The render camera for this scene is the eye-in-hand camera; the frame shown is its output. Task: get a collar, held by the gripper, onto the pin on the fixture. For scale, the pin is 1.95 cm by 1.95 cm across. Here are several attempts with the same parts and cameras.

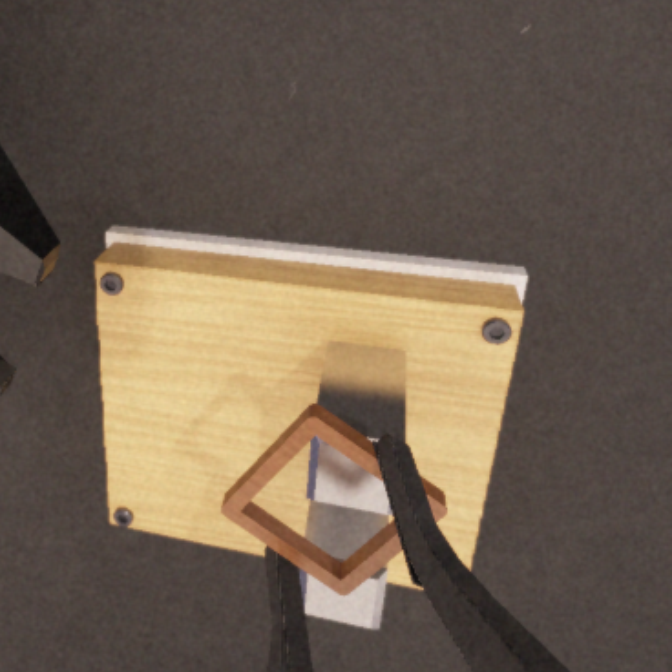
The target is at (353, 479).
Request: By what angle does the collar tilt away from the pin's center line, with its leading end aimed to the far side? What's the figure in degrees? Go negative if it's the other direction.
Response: 0
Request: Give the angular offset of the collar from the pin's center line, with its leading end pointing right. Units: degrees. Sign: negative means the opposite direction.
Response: -2
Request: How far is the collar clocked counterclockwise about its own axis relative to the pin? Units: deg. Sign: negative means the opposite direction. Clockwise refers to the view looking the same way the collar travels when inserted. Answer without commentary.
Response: -33
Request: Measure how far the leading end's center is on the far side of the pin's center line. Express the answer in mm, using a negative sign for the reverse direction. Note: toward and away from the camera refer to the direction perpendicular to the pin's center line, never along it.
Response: -5.7
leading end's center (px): (330, 494)
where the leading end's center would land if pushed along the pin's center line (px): (335, 454)
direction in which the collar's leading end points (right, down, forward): [0.23, -0.38, 0.90]
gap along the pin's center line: 12.6 mm

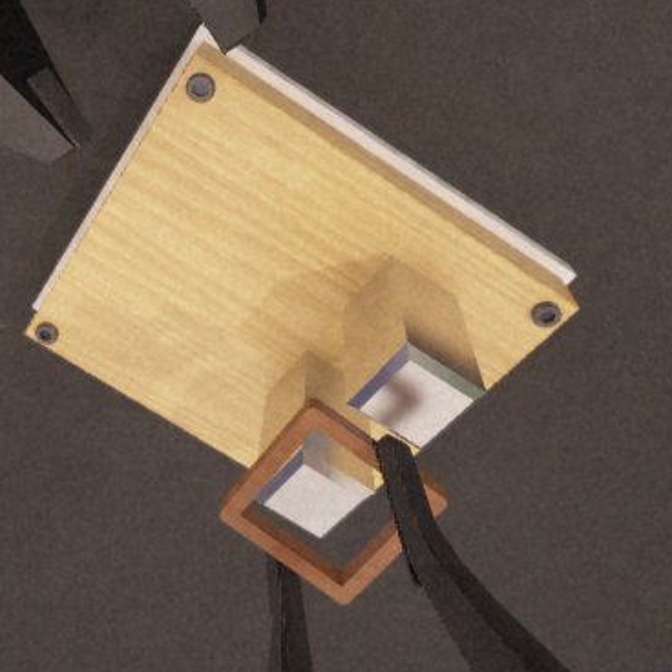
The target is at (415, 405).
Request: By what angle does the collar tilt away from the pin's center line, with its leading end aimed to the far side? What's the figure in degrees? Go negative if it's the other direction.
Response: +11
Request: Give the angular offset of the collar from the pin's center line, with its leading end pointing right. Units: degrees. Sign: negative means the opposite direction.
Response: -2
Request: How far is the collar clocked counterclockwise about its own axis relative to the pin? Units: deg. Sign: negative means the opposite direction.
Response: -1
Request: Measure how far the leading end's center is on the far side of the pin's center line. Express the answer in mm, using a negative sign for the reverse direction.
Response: +11.1
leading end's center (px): (328, 495)
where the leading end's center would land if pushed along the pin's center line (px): (328, 449)
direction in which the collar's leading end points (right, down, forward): [0.18, -0.26, 0.95]
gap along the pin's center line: 13.3 mm

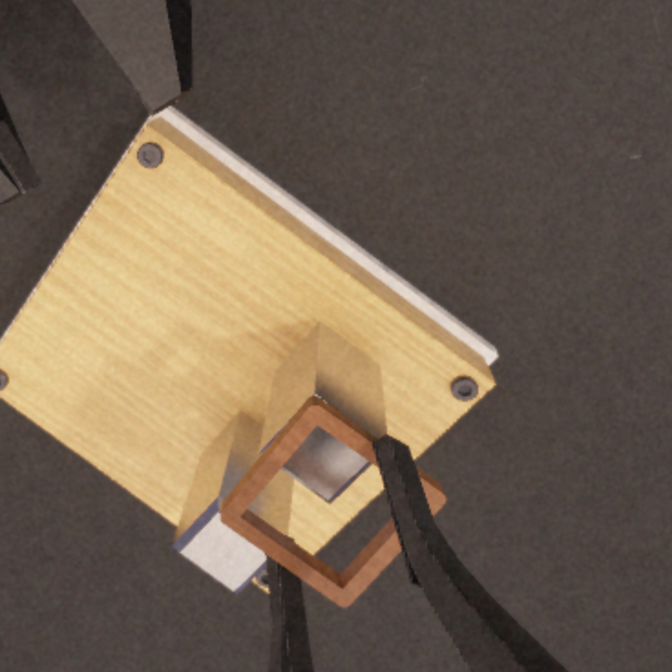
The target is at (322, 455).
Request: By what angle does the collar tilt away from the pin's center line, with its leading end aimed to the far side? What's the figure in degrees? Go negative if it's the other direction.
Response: +6
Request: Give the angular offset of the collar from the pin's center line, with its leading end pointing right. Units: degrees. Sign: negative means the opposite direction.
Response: -5
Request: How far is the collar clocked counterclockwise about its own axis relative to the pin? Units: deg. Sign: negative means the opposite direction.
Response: +1
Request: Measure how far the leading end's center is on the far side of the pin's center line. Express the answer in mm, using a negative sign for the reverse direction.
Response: +1.3
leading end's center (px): (328, 496)
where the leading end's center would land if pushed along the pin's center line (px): (329, 461)
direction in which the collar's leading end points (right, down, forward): [0.12, -0.21, 0.97]
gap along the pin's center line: 11.6 mm

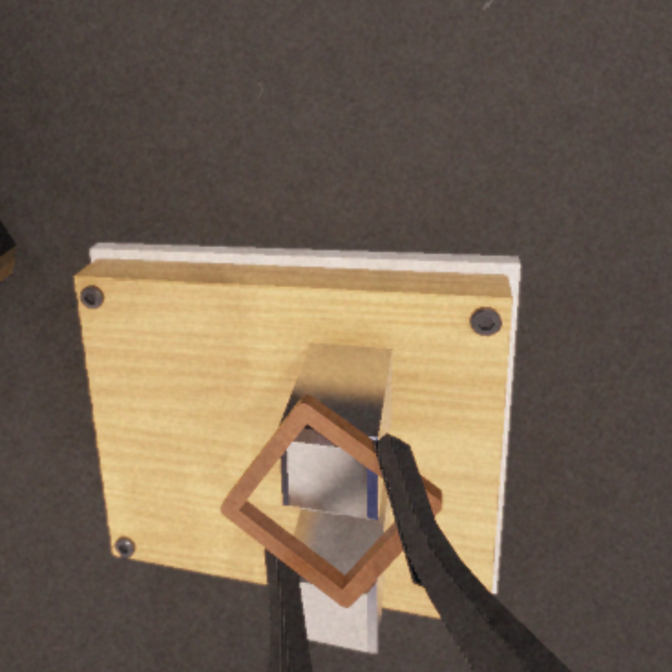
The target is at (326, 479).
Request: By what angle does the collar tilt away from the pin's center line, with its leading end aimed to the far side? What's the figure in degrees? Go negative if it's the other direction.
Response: +7
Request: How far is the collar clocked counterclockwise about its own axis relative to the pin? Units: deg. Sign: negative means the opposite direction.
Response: -34
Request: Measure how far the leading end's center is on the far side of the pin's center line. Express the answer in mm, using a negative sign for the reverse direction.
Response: +1.7
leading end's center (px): (328, 495)
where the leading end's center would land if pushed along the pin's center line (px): (330, 487)
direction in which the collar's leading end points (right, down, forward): [0.33, -0.21, 0.92]
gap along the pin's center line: 2.5 mm
